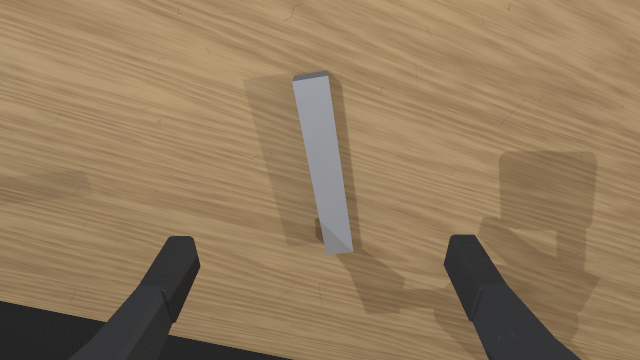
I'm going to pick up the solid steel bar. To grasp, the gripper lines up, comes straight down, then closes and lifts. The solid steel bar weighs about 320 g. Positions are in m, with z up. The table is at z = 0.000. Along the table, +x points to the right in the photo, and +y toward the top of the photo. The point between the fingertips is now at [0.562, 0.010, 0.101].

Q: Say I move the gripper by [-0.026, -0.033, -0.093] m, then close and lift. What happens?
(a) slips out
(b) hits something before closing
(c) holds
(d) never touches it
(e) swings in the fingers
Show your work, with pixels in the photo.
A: Open fingertips: [213, 197] and [356, 196]
Their height above the table: 0.008 m
Way in: clear.
The fingers overlap it by 0.008 m from their tips.
Width at the pads: 0.023 m
Once gripped, the pads press on it head-on.
Weight: about 320 g
Center of mass: [326, 173], 0.019 m horizontally from the middle of where it's gripped
The pads can hold that.
Answer: c

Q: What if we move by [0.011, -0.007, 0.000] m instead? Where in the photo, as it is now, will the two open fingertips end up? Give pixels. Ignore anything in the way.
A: [227, 264] and [469, 263]

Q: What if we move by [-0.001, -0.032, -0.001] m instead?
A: [209, 304] and [430, 303]

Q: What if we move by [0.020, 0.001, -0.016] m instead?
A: [253, 225] and [479, 223]

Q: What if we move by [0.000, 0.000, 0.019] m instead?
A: [180, 288] and [464, 287]
